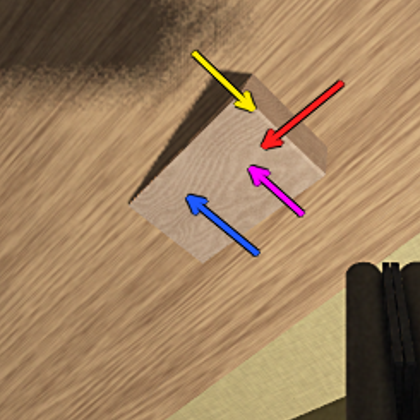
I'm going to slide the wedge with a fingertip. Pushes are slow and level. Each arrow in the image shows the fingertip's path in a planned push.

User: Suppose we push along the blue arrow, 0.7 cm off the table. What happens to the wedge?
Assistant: It slides, and turns clockwise by about 35° (seen from above).
